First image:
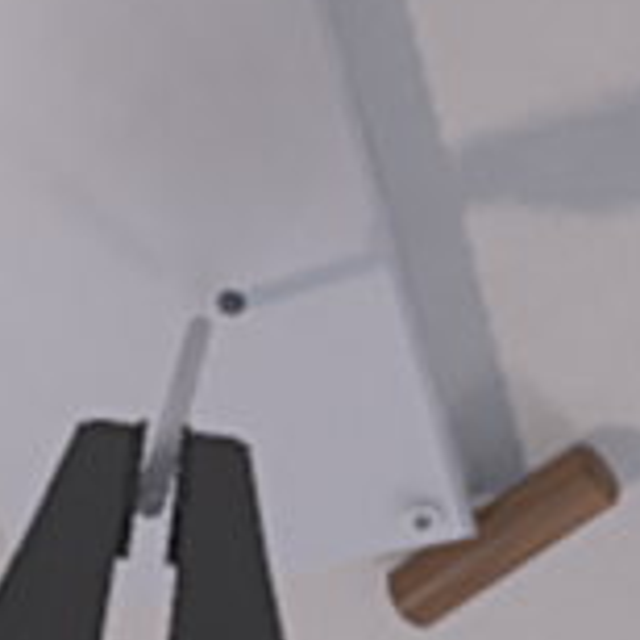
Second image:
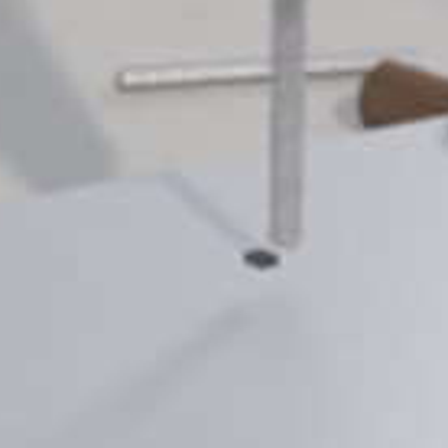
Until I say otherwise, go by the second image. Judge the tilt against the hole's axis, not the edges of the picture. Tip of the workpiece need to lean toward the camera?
Yes

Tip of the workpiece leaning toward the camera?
No

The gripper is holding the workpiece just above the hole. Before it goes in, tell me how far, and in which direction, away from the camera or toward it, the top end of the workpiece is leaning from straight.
4 degrees, toward the camera

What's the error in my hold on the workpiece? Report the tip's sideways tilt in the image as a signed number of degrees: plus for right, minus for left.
3°

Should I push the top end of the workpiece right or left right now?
Right

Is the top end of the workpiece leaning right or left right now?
Left

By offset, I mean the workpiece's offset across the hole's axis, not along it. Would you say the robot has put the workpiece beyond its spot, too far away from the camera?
No

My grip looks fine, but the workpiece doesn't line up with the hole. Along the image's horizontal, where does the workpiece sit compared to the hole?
To the right of it.

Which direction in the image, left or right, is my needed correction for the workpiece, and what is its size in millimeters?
Left, 2 mm

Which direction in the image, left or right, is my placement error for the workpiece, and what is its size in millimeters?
Right, 2 mm
